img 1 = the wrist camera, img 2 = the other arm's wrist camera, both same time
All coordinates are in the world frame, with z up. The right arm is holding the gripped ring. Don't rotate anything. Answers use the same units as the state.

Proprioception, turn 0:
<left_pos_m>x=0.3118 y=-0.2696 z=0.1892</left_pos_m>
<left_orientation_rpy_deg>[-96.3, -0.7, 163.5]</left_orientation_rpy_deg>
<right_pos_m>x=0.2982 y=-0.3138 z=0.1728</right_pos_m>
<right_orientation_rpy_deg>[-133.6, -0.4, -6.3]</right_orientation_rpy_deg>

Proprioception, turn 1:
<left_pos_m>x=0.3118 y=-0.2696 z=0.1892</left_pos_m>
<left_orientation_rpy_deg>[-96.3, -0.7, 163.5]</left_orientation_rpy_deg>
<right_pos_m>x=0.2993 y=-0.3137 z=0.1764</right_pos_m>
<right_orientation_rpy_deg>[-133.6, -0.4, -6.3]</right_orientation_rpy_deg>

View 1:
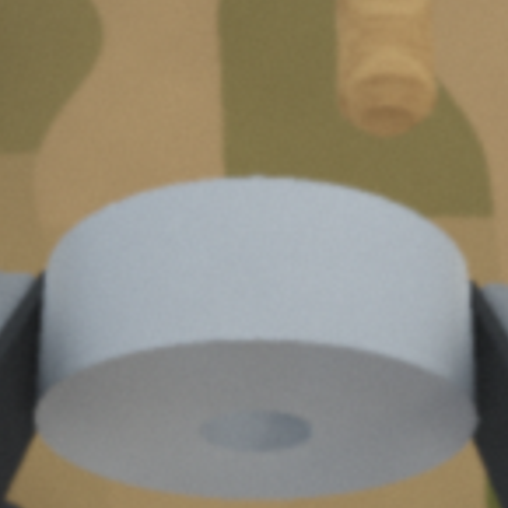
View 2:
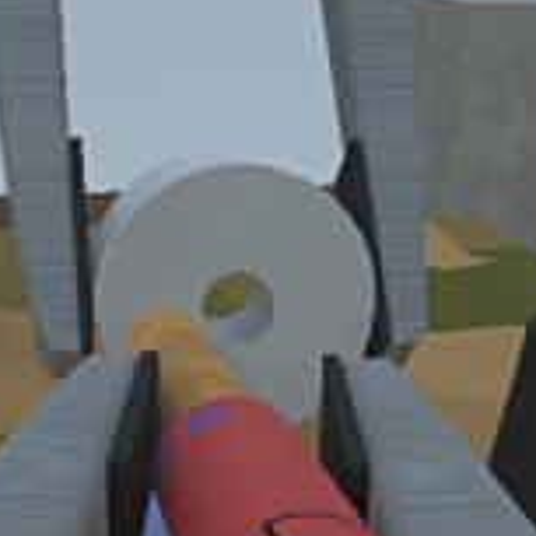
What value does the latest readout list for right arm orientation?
[-133.6, -0.4, -6.3]
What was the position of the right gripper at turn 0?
x=0.2982 y=-0.3138 z=0.1728
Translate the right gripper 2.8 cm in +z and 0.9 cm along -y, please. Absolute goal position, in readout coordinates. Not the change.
x=0.2993 y=-0.3227 z=0.2044
